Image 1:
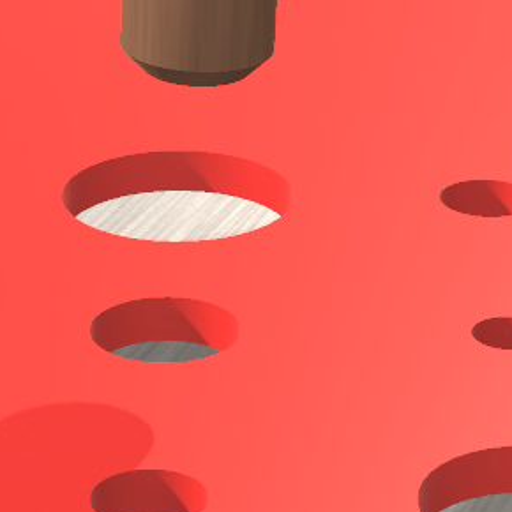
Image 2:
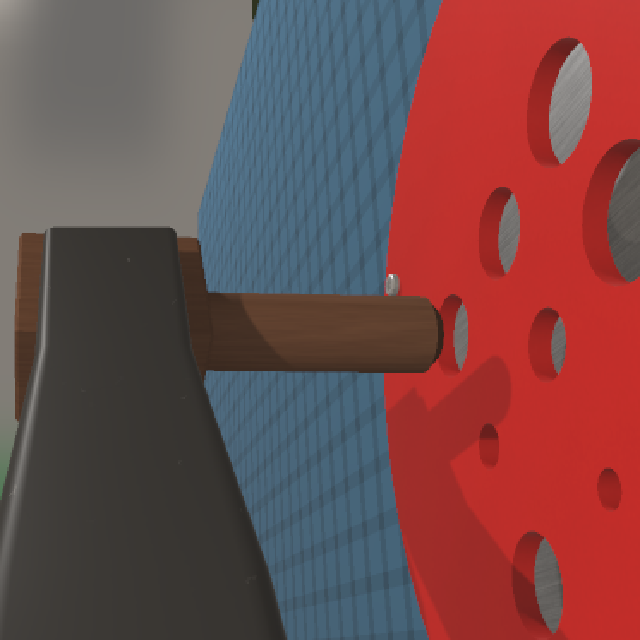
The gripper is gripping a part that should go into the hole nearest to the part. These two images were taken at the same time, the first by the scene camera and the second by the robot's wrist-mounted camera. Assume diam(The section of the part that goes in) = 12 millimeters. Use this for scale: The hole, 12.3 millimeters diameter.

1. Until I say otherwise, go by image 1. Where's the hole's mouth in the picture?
(165, 329)

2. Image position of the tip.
(196, 68)

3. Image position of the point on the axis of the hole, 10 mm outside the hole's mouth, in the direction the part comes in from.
(164, 215)

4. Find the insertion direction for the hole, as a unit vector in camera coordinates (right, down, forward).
[-0.01, 0.87, 0.49]

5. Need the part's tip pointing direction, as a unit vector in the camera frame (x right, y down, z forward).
[-0.05, 0.88, 0.48]

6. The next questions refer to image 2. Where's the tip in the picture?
(432, 335)

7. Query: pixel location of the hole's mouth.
(546, 344)

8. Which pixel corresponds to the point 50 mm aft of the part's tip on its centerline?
(113, 329)

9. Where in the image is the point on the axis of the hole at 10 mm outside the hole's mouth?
(486, 342)

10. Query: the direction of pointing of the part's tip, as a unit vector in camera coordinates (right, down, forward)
[0.99, 0.02, 0.11]

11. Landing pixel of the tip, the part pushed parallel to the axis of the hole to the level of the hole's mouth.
(561, 339)

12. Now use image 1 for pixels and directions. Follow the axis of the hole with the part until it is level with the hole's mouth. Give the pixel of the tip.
(197, 308)

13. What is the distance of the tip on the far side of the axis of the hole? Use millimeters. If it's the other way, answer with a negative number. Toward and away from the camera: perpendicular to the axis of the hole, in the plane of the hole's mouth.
3.8

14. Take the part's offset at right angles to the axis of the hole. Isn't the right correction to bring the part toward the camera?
Yes

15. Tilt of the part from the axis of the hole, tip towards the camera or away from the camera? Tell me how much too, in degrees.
towards, 0.6°

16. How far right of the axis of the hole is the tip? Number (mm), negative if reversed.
2.7

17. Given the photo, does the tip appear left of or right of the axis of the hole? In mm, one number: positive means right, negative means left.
2.7

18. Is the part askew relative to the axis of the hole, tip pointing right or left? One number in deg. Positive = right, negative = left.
-2.3

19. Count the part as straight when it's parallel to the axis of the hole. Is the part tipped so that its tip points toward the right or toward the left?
Its tip points toward the left.
